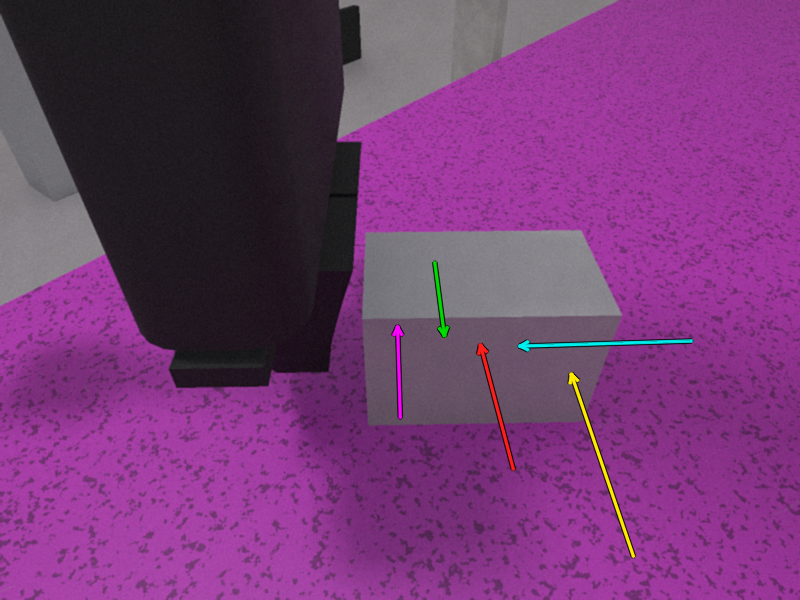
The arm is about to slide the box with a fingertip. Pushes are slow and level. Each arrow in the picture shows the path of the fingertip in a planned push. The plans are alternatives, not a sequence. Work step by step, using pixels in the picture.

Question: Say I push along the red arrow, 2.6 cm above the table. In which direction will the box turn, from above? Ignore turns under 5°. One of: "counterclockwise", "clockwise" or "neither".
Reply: Center of mass: (474, 327)
Path: (513, 469) to (480, 345)
The line of the push goes through the center of mass.
That leaves almost no lever to turn it.
Answer: neither

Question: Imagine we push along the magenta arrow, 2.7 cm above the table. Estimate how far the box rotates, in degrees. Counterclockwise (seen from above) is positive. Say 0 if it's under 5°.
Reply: Center of mass: (474, 327)
Path: (400, 417) to (397, 326)
Looking along the push, its line passes 2.6 cm left of the center of mass.
Pushing on the left turns it clockwise.
Answer: -38
